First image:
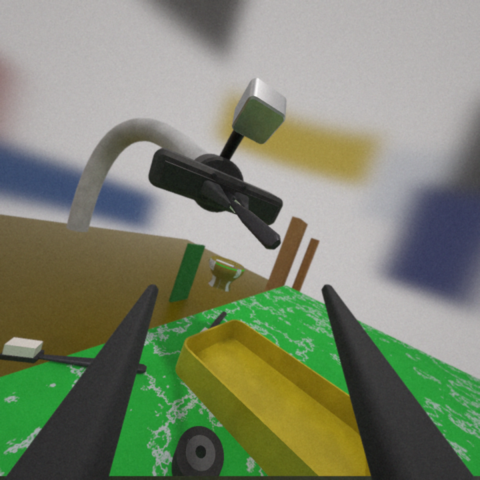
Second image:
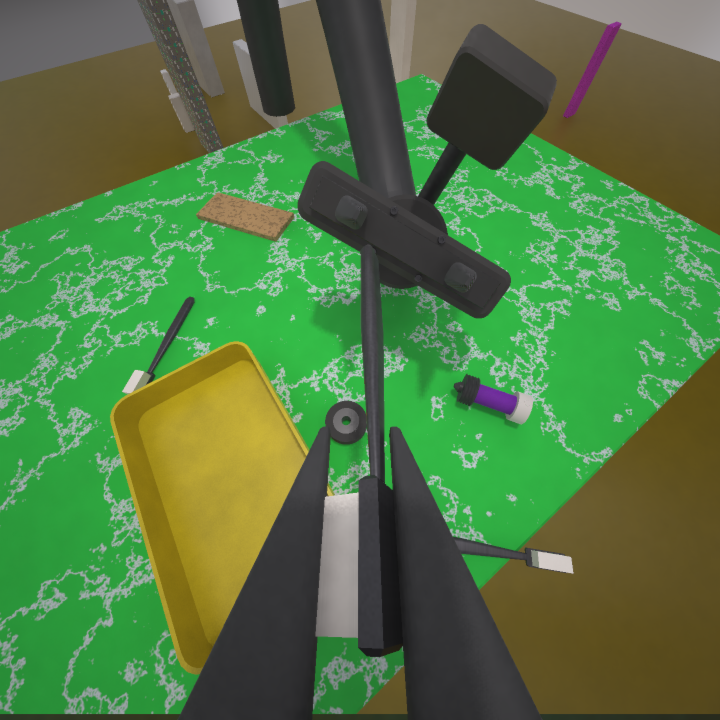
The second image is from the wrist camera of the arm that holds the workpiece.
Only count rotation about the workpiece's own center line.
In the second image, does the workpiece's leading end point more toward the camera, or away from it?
away
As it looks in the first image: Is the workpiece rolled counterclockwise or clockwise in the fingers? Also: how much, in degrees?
23.7° clockwise
